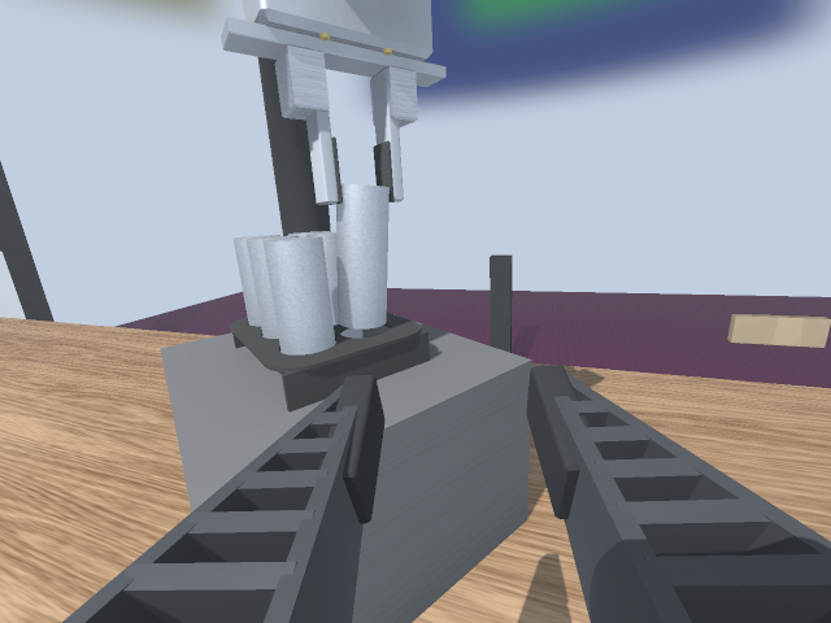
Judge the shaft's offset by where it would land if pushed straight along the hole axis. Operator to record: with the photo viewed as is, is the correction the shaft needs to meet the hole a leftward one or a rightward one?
Rightward
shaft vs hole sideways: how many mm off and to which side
1.2 mm, left
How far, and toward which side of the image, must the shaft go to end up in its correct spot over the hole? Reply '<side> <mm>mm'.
right 1.2mm
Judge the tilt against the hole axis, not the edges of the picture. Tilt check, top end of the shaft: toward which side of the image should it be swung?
Left
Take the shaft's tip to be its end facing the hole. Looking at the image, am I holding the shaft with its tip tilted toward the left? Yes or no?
Yes
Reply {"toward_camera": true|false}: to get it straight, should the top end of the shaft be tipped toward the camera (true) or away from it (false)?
{"toward_camera": false}
